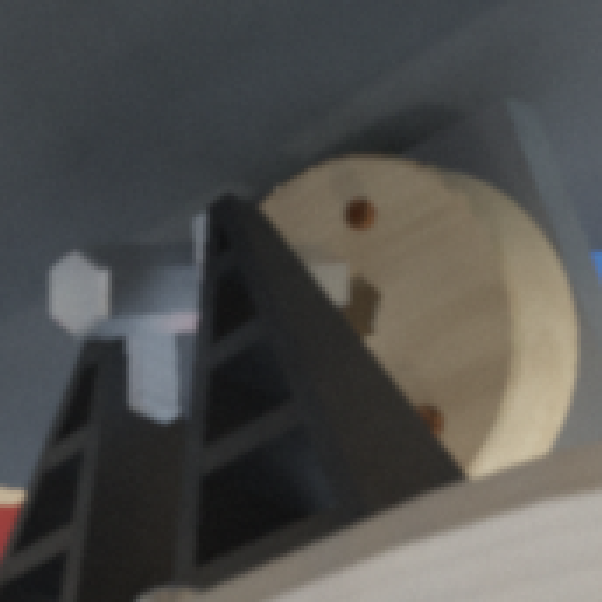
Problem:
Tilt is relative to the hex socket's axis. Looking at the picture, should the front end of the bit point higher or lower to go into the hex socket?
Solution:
lower

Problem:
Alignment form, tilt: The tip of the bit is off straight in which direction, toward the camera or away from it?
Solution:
The tip is off straight by 3.8° away from the camera.

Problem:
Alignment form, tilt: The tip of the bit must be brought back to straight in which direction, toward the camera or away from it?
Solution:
The tip must be brought back 3.8° toward the camera.

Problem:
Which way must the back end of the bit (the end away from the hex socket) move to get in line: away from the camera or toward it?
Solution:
Away from the camera

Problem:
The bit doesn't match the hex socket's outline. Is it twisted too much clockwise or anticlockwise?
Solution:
anticlockwise

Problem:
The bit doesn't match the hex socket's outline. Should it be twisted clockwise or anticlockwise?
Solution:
clockwise

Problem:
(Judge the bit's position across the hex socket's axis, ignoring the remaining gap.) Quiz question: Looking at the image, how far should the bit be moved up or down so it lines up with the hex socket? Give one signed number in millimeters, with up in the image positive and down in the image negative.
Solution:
-3 mm

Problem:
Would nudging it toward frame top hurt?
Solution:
Yes

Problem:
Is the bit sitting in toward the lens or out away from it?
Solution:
out

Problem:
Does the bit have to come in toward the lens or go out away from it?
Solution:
in

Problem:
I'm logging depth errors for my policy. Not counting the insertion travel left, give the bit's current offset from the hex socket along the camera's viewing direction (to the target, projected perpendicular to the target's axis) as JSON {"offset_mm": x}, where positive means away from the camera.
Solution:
{"offset_mm": 2}
